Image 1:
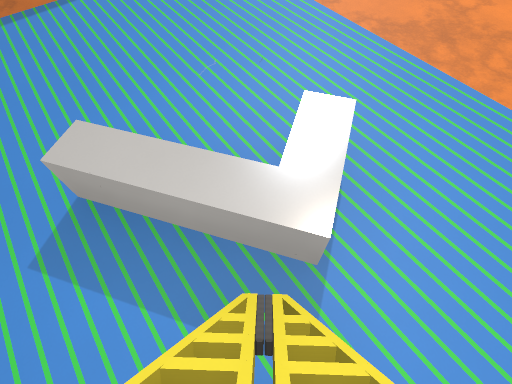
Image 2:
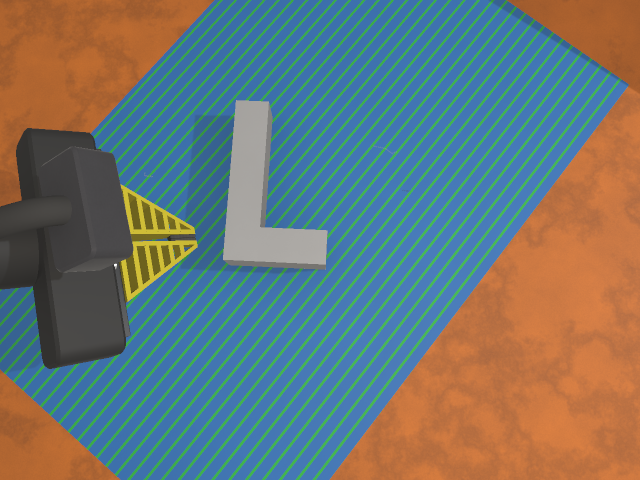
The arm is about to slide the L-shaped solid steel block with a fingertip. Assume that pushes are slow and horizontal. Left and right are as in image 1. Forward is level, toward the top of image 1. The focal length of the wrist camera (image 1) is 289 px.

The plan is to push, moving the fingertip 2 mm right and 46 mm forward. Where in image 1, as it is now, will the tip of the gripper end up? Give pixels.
(267, 180)

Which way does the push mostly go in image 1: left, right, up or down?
up

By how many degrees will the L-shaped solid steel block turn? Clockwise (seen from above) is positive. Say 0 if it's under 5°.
-18
